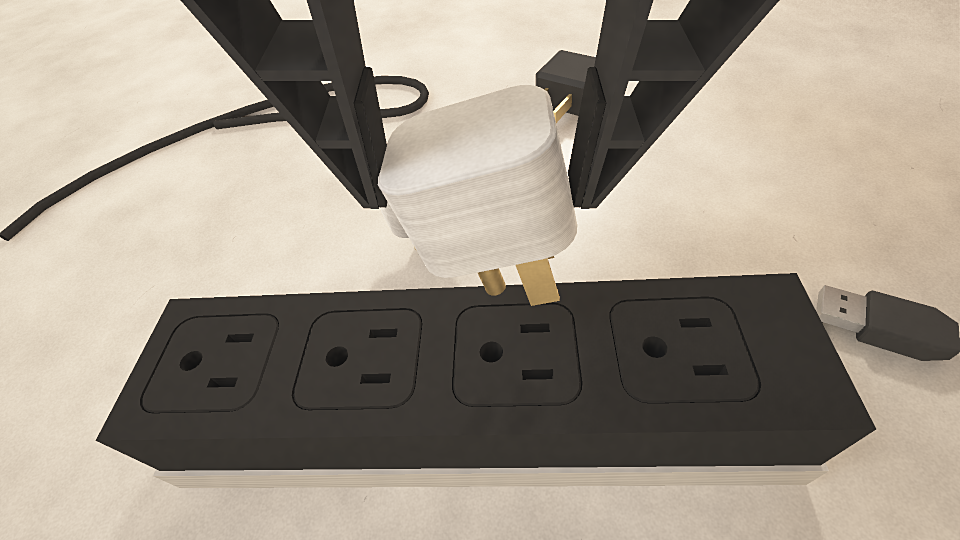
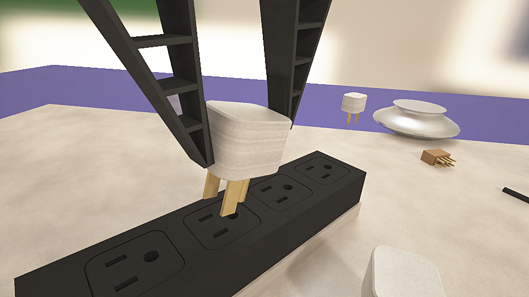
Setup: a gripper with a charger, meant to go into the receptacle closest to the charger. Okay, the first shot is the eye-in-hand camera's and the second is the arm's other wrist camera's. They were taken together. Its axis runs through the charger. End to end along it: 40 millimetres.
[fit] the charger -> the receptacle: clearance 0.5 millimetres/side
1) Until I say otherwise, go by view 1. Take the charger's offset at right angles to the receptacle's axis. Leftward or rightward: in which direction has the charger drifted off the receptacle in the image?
Rightward
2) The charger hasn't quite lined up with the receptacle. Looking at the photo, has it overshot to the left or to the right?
It has overshot to the right.
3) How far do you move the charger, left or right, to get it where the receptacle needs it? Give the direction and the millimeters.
2.3 mm left
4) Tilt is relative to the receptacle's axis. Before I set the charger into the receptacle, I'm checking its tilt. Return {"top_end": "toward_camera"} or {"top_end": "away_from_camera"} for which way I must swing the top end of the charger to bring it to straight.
{"top_end": "toward_camera"}
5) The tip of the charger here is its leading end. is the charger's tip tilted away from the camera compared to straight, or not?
no
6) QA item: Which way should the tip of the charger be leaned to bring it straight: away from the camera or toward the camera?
The tip should be leaned 3.8° away from the camera.
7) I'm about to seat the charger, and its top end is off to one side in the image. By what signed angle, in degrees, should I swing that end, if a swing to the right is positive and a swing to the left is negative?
12.3°
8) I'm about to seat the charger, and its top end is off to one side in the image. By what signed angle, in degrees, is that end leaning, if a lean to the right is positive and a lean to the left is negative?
-12.3°
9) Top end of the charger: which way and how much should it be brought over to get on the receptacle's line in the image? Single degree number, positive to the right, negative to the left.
12.3°
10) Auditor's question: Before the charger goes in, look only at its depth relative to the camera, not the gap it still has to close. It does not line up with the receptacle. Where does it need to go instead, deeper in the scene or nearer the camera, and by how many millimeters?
Nearer the camera, 8.3 mm
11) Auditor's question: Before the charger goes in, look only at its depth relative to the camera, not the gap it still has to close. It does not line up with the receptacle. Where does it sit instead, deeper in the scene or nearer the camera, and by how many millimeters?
Deeper in the scene, 8.3 mm
